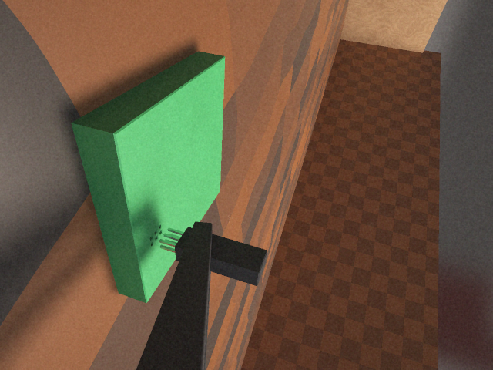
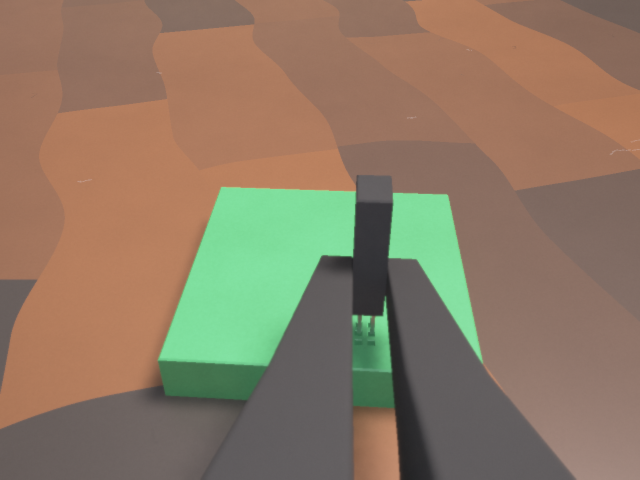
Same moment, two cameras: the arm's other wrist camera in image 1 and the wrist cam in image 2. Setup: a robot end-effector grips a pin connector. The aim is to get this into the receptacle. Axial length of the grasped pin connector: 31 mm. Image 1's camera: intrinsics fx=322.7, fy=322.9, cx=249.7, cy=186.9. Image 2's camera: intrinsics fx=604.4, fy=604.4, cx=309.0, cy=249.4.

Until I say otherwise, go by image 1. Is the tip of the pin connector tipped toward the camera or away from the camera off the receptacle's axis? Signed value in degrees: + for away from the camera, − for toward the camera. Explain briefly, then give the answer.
If it were straight, the pin connector would be seen about 67° from end-on
It's seen about 67° from end-on
Its rear end leans 67 - 67 = 0°
Answer: 0
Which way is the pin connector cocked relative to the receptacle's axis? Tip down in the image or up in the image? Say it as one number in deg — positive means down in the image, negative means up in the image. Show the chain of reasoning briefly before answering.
Tip at (164, 237)
30 mm back along its center line: (257, 266)
If it were straight, that would be at (257, 266)
The difference has a component of 0.2 px up in the image
At about 3.55 px/mm, that's 0.2 / 3.55 = 0.1 mm
Its rear end leans asin(0.1 / 30) = 0° that way
Answer: 0
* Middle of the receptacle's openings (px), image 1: (156, 235)
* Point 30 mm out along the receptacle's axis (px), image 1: (248, 264)
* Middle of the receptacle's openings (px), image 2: (364, 333)
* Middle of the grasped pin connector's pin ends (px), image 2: (365, 323)
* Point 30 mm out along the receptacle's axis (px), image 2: (373, 208)
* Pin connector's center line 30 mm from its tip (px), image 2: (373, 194)
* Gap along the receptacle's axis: 2.8 mm
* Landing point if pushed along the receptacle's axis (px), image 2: (364, 333)
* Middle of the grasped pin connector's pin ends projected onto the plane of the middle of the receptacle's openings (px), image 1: (156, 235)
